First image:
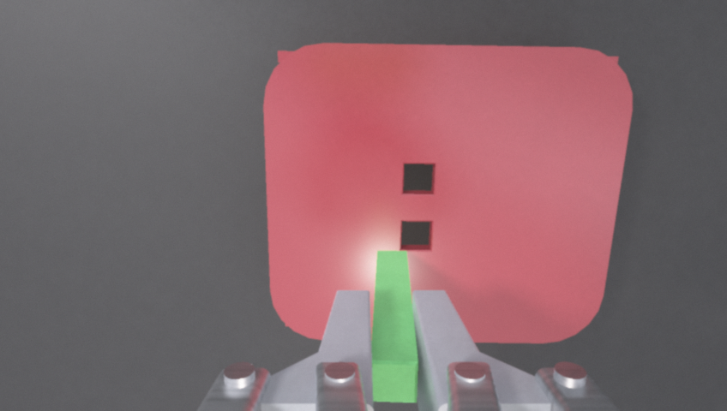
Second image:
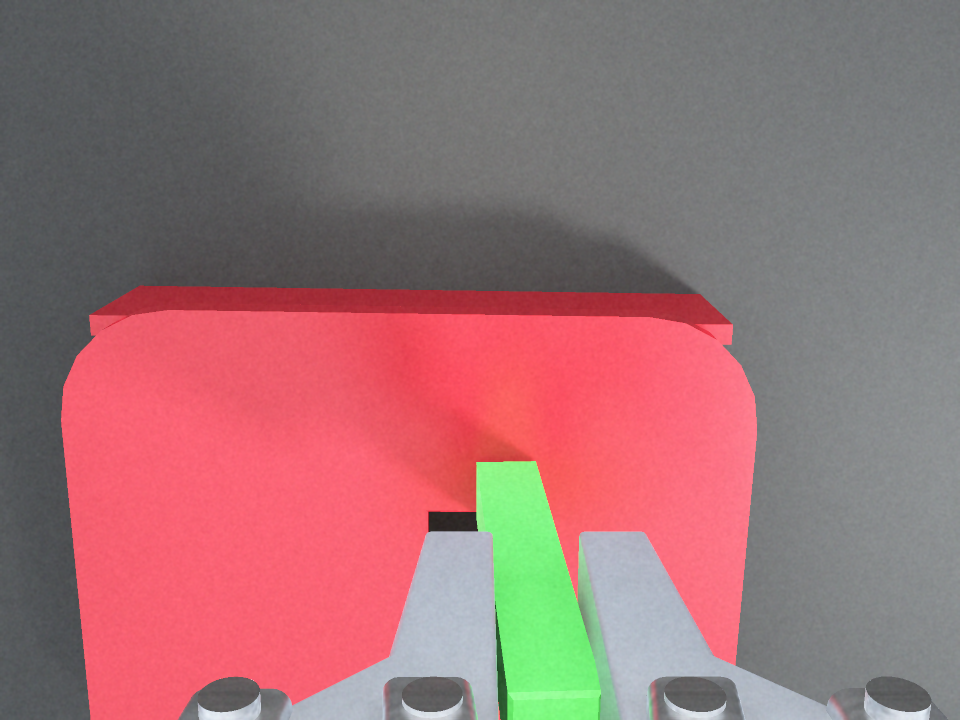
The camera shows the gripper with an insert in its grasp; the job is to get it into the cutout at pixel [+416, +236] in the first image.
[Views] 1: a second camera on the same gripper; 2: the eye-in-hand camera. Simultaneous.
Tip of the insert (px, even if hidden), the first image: [391, 263]
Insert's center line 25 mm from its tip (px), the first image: [392, 301]
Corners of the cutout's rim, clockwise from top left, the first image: [401, 221], [432, 221], [430, 250], [400, 250]
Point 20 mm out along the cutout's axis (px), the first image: [424, 261]
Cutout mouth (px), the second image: [457, 540]
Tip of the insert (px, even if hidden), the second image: [505, 488]
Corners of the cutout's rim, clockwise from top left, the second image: [427, 512], [487, 513], [486, 567], [427, 567]
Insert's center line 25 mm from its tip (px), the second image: [521, 567]
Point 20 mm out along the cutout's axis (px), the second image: [454, 607]
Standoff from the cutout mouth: 0.3 mm
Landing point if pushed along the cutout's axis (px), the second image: [505, 487]
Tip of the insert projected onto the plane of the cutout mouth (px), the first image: [391, 263]
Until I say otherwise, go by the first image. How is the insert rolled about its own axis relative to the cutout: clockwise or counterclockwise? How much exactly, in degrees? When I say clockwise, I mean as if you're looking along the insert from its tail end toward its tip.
1° counterclockwise
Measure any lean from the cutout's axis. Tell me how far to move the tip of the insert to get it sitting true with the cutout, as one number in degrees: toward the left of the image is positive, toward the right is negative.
3°
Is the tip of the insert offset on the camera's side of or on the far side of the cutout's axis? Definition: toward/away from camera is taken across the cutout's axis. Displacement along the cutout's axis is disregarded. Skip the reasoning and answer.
Far side
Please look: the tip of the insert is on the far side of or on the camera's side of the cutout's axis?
Far side
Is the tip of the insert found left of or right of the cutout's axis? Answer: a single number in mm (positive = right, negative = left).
-8.9
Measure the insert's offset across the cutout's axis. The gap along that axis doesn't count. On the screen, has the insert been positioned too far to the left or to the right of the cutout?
It has been positioned too far to the left.
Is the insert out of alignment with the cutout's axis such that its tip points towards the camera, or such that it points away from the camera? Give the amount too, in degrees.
1° away
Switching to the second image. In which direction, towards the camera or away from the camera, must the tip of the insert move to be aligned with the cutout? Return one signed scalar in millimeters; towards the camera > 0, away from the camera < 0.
-8.4
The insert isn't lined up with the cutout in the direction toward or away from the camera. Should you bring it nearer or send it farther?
Farther
